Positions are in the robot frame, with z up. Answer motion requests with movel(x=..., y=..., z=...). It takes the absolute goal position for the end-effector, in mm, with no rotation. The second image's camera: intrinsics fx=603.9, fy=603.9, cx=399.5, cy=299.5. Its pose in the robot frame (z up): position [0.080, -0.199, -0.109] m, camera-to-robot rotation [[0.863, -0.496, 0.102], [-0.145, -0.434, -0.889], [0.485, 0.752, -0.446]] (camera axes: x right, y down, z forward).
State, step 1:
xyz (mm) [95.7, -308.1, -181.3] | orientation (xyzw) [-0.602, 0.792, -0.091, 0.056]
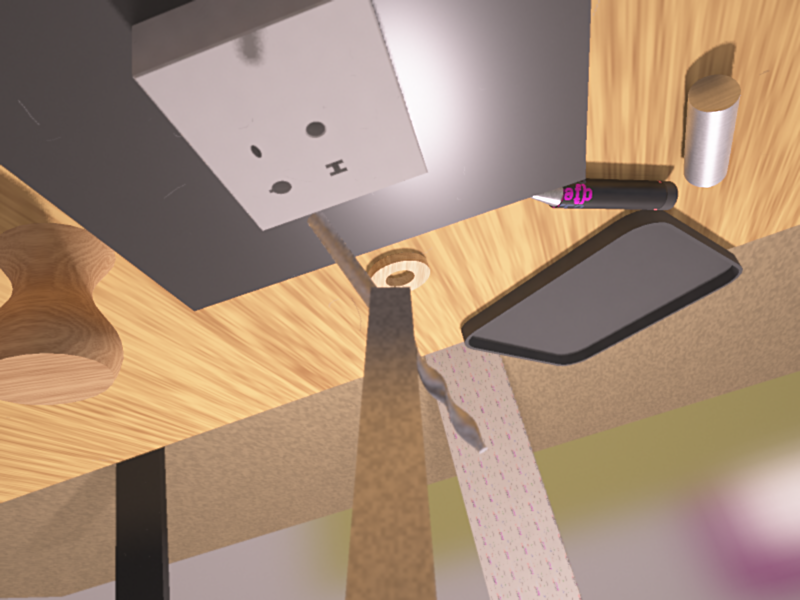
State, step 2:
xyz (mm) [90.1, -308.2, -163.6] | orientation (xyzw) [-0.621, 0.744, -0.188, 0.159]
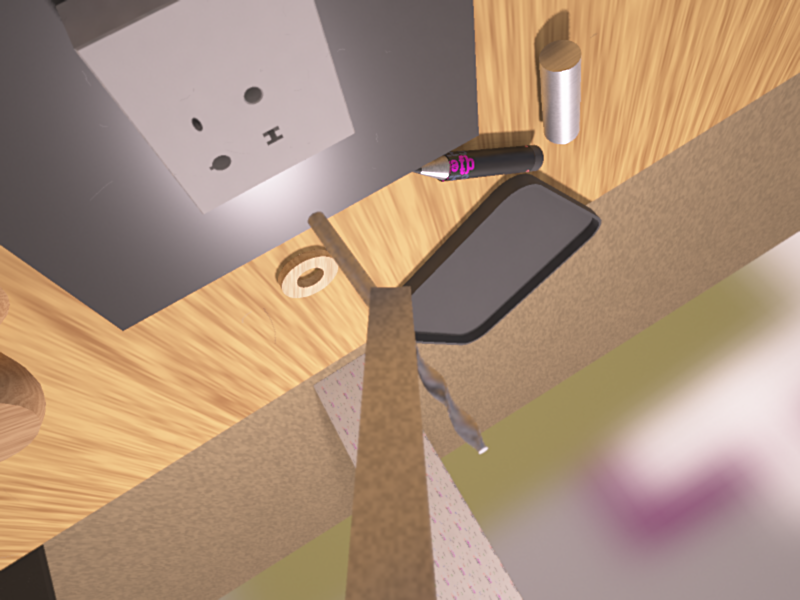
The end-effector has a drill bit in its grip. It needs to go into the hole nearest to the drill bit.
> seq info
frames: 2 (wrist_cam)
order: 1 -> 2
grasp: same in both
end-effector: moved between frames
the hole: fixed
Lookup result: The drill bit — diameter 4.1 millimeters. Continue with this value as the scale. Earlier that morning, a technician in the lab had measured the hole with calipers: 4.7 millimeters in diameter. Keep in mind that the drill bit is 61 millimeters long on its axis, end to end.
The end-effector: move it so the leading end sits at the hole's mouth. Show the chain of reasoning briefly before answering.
Now at [90.1, -308.2, -163.6]
Move by [2.6, 1.9, -40.2]
x: 90.1 + 2.6 = 92.7
y: -308.2 + 1.9 = -306.3
z: -163.6 - 40.2 = -203.8
Answer: movel(x=92.7, y=-306.3, z=-203.8)

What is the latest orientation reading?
[-0.621, 0.744, -0.188, 0.159]
